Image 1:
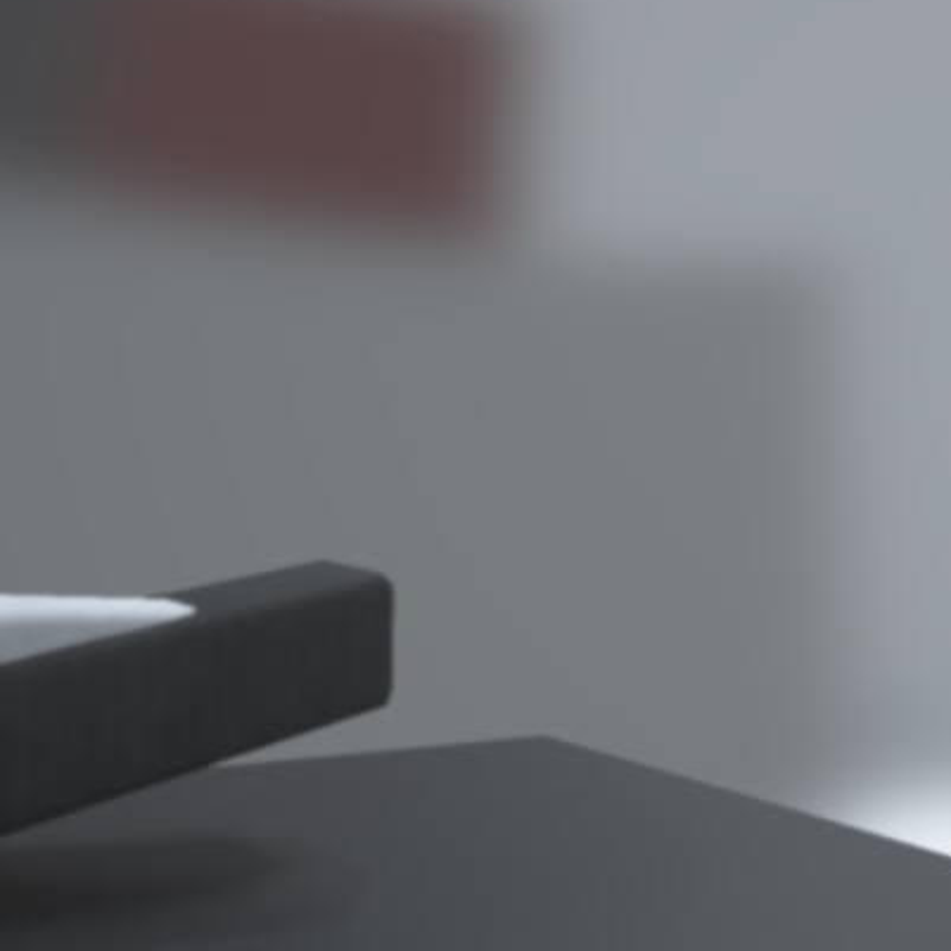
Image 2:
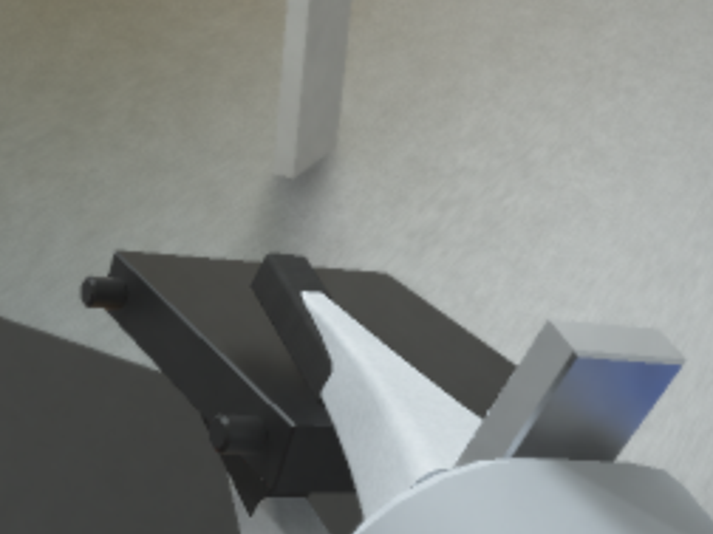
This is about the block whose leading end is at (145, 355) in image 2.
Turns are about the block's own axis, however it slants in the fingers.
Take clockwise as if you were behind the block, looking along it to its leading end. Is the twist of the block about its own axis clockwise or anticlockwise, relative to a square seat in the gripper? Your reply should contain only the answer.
Clockwise

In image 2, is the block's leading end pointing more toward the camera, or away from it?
Toward
